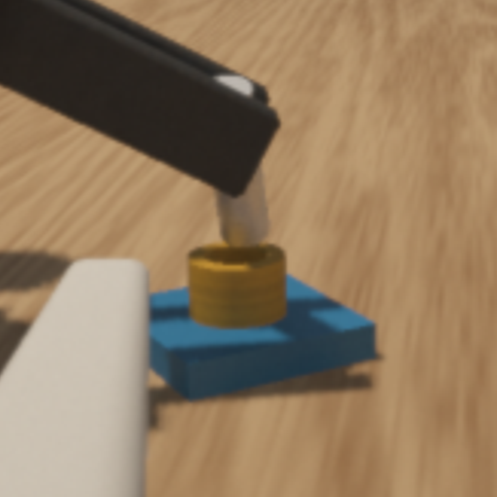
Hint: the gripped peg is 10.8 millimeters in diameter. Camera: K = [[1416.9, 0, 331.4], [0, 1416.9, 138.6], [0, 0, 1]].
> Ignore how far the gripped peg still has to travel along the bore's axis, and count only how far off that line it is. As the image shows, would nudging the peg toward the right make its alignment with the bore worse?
Yes
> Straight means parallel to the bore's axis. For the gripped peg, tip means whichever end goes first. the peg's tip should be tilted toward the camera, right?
yes
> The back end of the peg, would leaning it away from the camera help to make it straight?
Yes
